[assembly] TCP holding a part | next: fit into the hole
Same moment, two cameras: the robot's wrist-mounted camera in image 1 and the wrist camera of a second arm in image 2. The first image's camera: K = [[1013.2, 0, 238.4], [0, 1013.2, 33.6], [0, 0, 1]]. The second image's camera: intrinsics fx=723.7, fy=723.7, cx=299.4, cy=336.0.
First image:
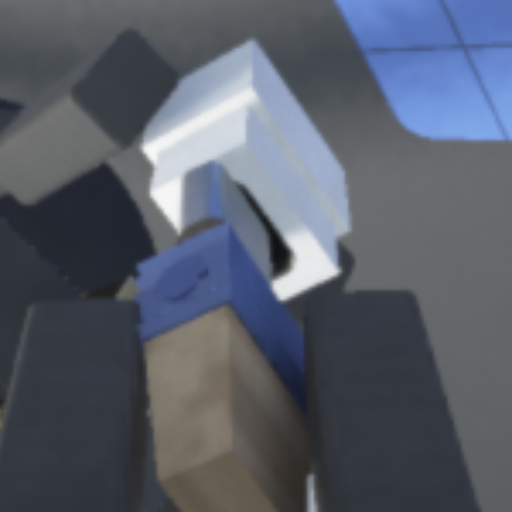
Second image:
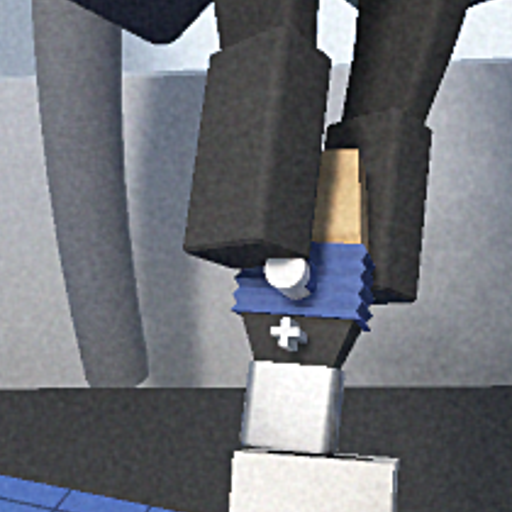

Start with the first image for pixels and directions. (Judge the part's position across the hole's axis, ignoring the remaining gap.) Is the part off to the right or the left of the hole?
It's off to the left.
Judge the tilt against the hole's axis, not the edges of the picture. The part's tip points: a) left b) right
a
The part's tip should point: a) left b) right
b
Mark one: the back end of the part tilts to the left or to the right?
right
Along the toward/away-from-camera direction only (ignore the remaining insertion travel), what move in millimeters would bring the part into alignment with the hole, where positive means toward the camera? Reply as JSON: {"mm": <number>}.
{"mm": -3.7}
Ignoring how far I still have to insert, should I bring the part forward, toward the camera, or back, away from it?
I should bring it back.
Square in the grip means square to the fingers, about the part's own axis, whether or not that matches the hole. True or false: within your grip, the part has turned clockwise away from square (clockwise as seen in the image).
False
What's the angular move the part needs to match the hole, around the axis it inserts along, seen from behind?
3.8 degrees counterclockwise
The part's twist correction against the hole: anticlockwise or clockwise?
The twist correction is anticlockwise.
